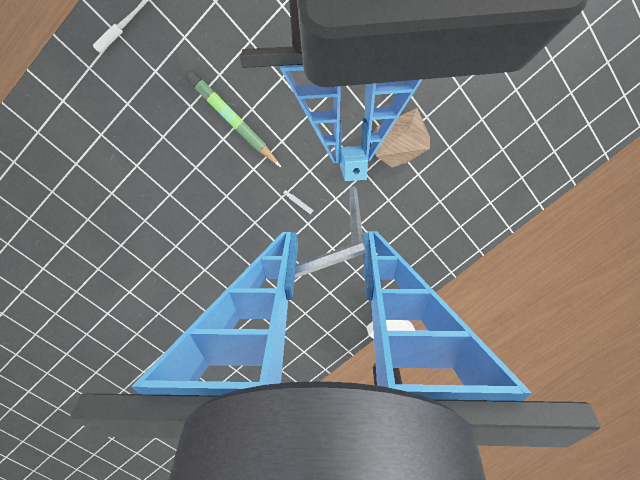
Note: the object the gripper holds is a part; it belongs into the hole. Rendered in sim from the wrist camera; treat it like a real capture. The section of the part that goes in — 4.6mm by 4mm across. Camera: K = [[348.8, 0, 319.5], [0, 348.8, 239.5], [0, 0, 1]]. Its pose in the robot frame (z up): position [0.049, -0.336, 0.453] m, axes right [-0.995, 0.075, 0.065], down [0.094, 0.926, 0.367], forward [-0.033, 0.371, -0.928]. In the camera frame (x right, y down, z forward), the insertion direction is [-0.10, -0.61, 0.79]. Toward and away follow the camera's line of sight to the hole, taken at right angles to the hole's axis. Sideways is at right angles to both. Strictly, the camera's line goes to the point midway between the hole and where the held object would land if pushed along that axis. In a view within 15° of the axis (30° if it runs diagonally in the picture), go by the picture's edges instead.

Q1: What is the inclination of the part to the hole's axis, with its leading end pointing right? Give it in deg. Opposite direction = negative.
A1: 3
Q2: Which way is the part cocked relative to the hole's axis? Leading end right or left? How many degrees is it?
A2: 3° right
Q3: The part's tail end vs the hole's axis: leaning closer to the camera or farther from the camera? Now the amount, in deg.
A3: 17° closer
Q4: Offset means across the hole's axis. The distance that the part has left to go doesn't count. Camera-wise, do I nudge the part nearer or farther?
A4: farther
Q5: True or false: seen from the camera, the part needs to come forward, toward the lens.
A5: False
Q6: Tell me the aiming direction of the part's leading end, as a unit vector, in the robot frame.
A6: [-0.13, -0.01, -0.99]
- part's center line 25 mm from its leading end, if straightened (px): [361, 214]
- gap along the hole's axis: 23 mm
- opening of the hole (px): [356, 171]
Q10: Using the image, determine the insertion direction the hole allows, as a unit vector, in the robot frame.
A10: [0.01, -0.28, -0.96]
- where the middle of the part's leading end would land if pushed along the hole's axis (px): [346, 171]
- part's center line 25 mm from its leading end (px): [353, 202]
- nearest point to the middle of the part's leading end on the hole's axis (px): [363, 189]
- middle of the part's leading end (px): [352, 189]
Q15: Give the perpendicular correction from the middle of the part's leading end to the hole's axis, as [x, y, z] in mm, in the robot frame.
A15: [-6.1, 0.5, -0.2]
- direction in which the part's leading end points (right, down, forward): [0.06, -0.38, 0.92]
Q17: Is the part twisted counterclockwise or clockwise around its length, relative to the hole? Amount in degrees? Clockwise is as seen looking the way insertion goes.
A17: Unclear from this view: somewhere between 12° counterclockwise and 48° counterclockwise. I'd look again from closer, or from another side.
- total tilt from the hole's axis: 18°
